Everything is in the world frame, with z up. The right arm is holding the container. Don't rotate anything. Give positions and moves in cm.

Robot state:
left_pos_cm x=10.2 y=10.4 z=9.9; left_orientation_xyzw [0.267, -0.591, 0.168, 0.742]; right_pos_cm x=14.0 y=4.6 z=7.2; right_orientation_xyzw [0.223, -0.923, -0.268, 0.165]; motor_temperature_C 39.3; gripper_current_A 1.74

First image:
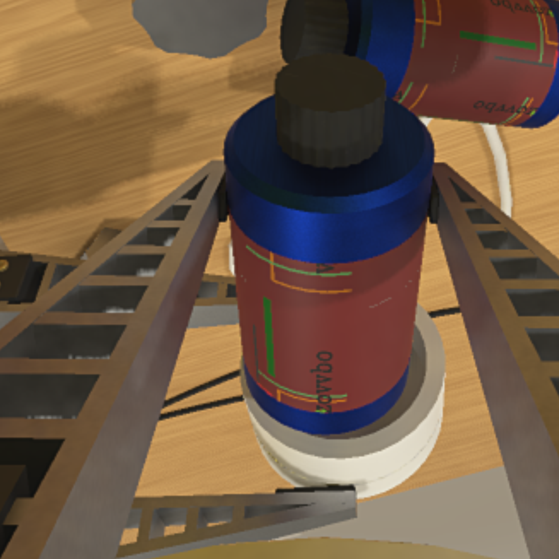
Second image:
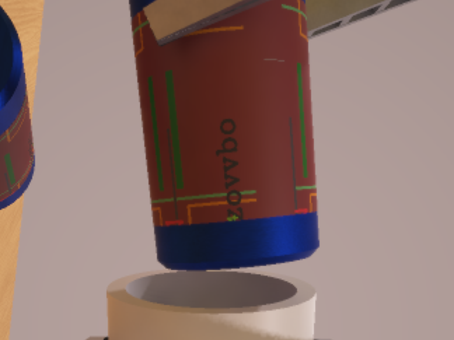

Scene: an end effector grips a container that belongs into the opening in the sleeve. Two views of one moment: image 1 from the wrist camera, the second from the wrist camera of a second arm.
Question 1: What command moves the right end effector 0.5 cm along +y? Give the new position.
x=14.0 y=5.1 z=7.2
